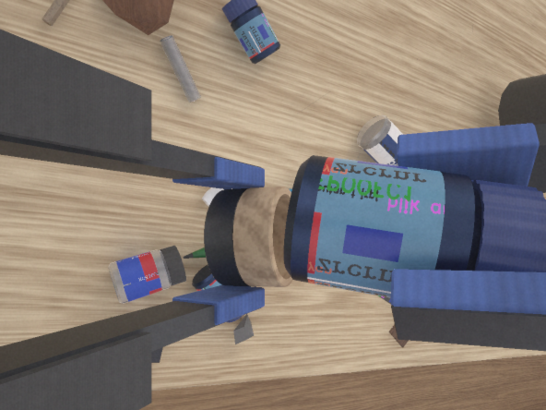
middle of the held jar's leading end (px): (296, 216)
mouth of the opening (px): (287, 236)
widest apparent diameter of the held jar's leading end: 108 px
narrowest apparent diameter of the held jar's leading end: 17 px
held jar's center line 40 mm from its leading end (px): (473, 244)
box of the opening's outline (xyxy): [272, 194, 298, 279]
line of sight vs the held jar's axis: 81.3°
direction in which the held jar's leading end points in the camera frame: [-0.98, -0.15, 0.15]
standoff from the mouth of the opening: 1.75 cm
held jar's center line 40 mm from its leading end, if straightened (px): (481, 210)
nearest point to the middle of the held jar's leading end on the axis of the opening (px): (334, 235)
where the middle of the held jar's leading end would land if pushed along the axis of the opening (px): (229, 218)

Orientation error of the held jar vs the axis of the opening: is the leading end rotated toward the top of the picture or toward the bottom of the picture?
up

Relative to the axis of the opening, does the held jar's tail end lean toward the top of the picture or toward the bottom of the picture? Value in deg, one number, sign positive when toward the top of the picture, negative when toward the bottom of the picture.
-10.2

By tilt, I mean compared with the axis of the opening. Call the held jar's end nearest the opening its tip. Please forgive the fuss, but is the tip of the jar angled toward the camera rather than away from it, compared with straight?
Yes

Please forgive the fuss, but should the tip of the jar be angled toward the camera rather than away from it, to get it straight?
No

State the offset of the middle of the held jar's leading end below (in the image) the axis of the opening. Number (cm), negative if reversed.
-0.56

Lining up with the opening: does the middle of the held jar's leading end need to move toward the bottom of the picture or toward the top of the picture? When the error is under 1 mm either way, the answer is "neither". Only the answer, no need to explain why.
down

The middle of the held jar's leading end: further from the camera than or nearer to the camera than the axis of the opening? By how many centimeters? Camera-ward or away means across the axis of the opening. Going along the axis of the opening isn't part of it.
nearer, 4.75 cm

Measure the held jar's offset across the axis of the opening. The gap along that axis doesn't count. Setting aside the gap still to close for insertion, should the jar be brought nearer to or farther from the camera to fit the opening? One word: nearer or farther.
farther
